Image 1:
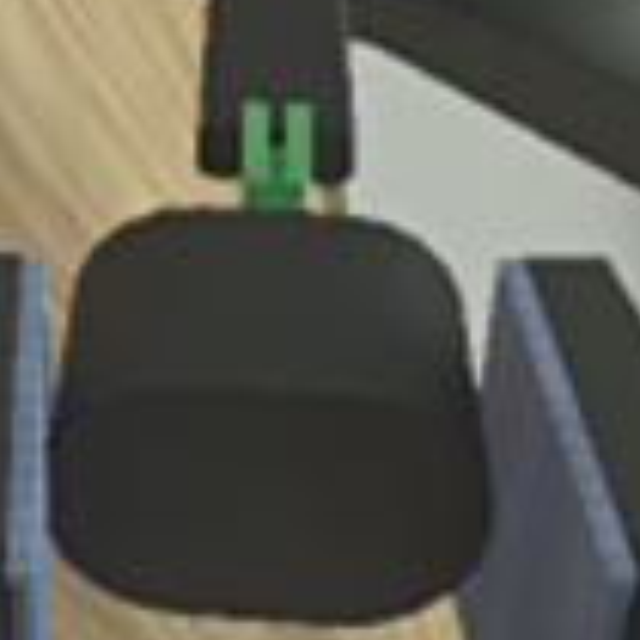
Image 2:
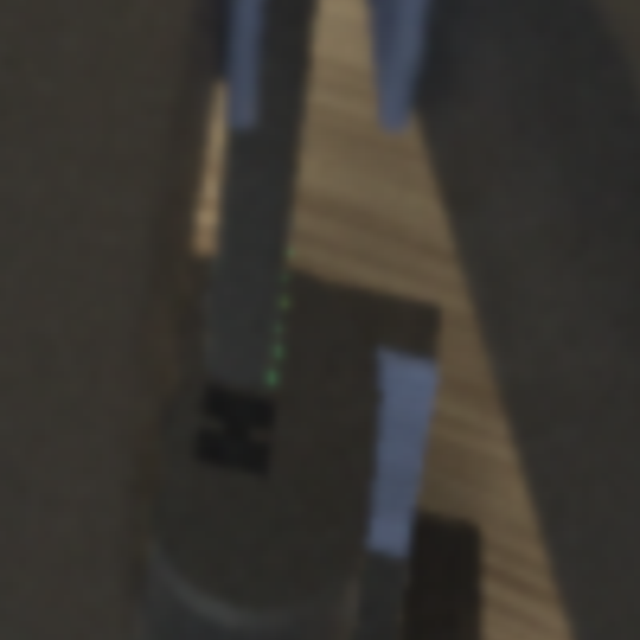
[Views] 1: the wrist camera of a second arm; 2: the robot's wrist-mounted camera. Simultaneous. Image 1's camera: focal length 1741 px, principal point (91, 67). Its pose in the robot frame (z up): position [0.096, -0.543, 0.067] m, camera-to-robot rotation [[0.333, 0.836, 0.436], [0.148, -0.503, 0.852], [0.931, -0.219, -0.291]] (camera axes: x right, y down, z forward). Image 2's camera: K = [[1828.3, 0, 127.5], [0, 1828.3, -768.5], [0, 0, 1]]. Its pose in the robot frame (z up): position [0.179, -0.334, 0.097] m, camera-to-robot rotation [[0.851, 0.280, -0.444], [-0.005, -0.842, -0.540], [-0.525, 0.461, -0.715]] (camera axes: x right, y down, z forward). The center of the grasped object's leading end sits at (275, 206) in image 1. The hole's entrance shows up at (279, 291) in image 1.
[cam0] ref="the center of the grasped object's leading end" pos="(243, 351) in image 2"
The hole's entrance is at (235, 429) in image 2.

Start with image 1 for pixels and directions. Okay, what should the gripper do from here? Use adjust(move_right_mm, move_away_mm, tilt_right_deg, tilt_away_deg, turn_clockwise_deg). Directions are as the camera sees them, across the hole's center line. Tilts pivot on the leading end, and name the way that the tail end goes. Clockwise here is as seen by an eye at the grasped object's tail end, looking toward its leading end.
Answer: adjust(0.2, 0.0, 0, 0, 0)
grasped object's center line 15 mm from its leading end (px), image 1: (275, 84)
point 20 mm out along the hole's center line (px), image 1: (279, 111)
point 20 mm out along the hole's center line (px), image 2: (254, 246)
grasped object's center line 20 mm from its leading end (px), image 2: (264, 151)
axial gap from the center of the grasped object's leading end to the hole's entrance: 8.6 mm
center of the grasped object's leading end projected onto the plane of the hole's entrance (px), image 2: (235, 426)
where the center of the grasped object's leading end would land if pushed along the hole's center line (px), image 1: (275, 291)
